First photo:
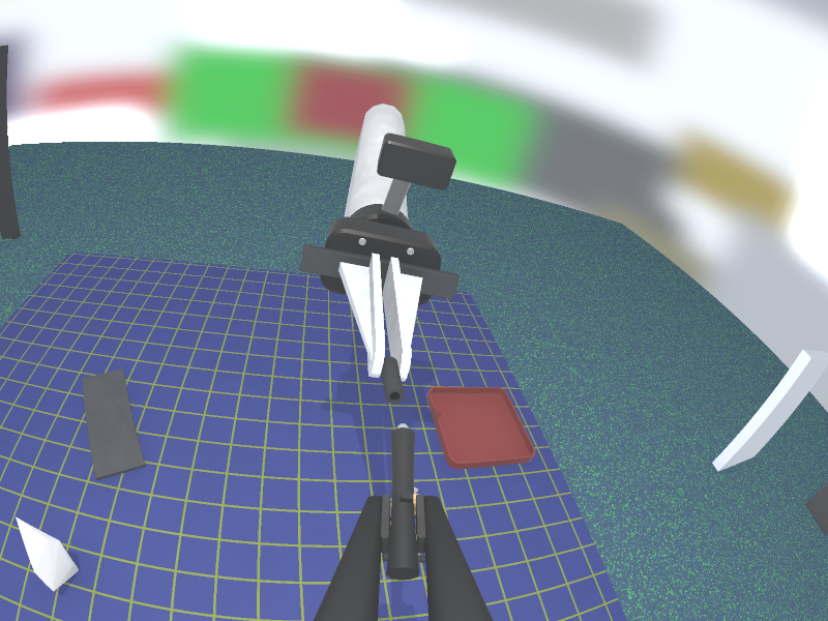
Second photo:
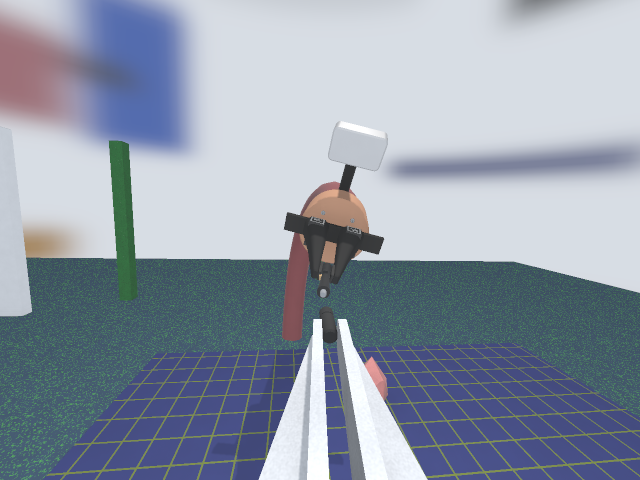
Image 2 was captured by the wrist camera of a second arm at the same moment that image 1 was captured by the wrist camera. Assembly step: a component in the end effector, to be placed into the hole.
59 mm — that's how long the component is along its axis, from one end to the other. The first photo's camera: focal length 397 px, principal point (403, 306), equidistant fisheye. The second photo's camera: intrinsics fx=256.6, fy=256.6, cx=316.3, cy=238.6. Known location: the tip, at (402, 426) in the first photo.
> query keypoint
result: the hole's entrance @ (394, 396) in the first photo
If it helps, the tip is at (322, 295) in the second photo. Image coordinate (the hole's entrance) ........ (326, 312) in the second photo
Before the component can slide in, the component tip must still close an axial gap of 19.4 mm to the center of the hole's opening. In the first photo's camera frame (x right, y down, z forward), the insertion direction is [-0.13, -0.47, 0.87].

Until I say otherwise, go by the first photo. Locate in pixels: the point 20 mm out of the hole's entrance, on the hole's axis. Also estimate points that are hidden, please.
(401, 431)
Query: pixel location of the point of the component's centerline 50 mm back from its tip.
(402, 546)
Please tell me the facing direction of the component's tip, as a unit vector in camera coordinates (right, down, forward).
[0.00, -0.47, 0.88]
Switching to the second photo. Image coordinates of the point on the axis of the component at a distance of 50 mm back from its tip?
(326, 270)
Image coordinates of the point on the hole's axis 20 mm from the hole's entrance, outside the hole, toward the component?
(323, 297)
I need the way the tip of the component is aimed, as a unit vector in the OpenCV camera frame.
[-0.08, 0.20, -0.98]
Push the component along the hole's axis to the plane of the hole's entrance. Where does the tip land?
(325, 309)
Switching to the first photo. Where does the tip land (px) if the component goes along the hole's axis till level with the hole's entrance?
(396, 393)
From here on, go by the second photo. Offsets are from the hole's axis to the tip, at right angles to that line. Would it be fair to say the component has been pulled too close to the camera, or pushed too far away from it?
pulled
